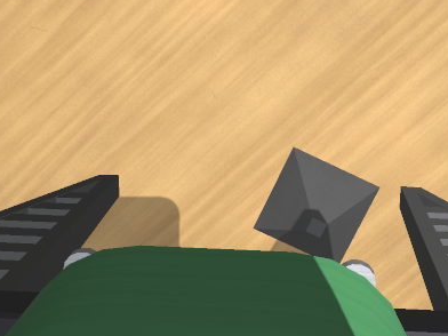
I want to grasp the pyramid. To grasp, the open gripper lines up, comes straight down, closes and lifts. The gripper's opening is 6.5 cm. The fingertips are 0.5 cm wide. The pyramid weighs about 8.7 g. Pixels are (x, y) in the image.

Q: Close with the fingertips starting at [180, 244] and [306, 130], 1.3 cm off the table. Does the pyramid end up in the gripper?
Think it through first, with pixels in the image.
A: Way in: clear.
Between the pads: nothing. They close 1.6 cm to the side of it.
Answer: No.
